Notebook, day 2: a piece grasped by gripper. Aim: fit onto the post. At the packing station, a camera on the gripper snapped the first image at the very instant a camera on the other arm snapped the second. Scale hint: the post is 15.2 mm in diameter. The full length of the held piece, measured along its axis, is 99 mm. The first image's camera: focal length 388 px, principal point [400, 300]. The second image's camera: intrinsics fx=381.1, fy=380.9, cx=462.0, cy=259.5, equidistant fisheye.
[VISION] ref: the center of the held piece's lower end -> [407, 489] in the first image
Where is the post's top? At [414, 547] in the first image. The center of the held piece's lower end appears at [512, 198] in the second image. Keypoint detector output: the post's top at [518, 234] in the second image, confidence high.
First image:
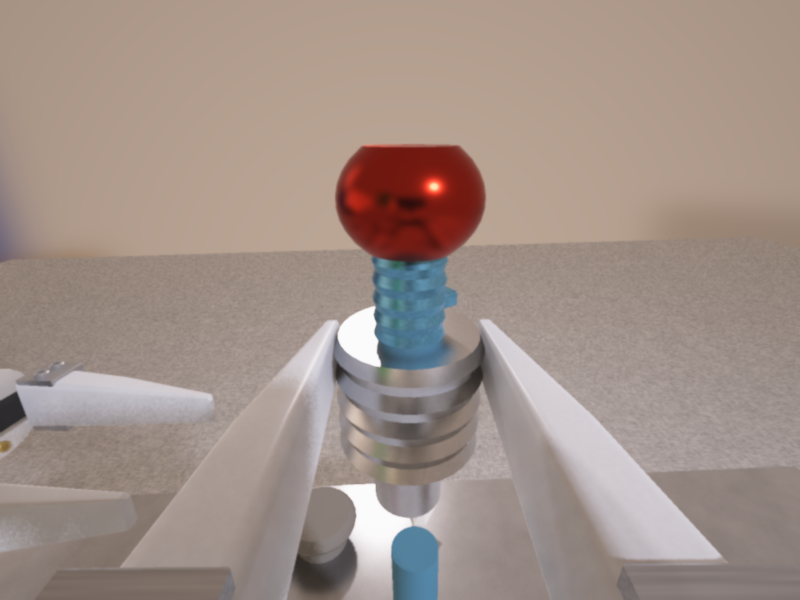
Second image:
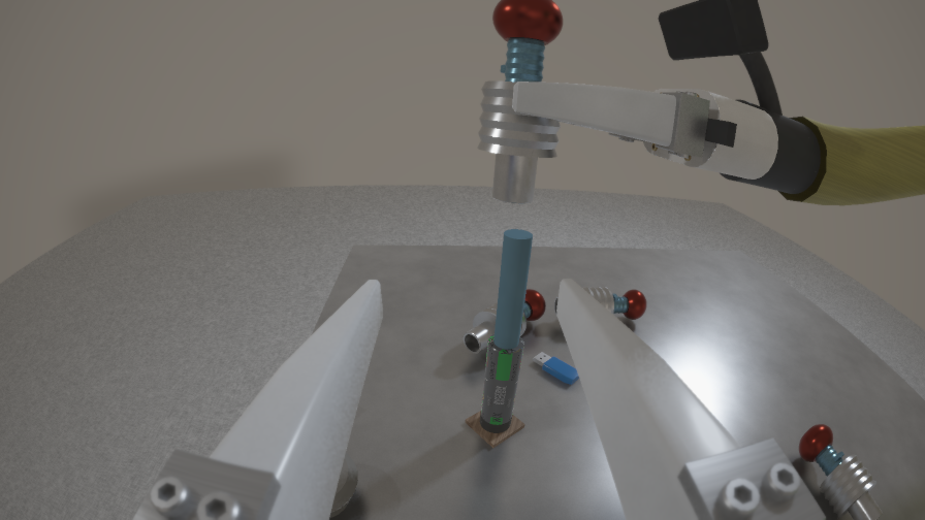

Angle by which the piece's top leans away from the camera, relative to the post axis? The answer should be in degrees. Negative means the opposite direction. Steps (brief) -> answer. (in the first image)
Leading end at [407, 489]
50 mm back along its center line: [408, 349]
If it were straight, that would be at [404, 347]
The difference has a component of 2.3 px closer to the camera
At about 1.86 px/mm, that's 2.3 / 1.86 = 1.2 mm
Its top leans asin(1.2 / 50) = 1° that way, so its leading end points farther from the camera
=> -1

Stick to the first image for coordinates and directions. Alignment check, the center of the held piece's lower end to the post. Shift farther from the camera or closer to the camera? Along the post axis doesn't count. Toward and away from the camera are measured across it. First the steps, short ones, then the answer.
The first image: leading end at [407, 489], post at [414, 547]
The second image: leading end at [512, 198], post at [518, 234]
Let g be the gap along the axis, d the offset away from the first image's camera, and s the offset to the right in the first image
s ≈ -1.9 mm
In the first image it looks 15.4 mm out along the axis: 0.58 g + 0.81 d + 0.01 s = 15.4
In the second image it looks 17.4 mm out along the axis: 0.94 g - 0.07 d + 0.33 s = 17.4
Solving: g = 19.6 mm, d = 5.0 mm
=> closer

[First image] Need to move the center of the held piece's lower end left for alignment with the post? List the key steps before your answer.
Leading end at [407, 489], post at [414, 547]
Gap along the axis ≈ 19.5 mm
Pushed straight on, it lands at [408, 533]
Its miss has a component of 5.7 px left
Scale that way ≈ 3.09 px/mm
Offset = 5.7 / 3.09 = 1.8 mm
=> no

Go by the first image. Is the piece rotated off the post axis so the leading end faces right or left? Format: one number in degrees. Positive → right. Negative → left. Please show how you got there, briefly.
Leading end at [407, 489]
50 mm back along its center line: [408, 349]
If it were straight, that would be at [404, 347]
The difference has a component of 4.1 px right
At about 3.82 px/mm, that's 4.1 / 3.82 = 1.1 mm
Its top leans asin(1.1 / 50) = 1° that way, so its leading end points left
=> -1
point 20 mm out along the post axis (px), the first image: [414, 501]
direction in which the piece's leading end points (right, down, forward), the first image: [0.00, 0.92, 0.39]
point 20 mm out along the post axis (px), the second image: [521, 196]
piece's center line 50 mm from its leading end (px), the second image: [522, 96]
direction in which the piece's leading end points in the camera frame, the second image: [-0.06, 0.92, 0.39]
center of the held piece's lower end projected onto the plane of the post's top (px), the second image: [509, 235]

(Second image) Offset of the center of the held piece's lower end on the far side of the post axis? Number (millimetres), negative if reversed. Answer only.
-2.7

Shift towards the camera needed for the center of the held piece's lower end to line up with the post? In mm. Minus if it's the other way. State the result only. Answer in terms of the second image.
-2.7
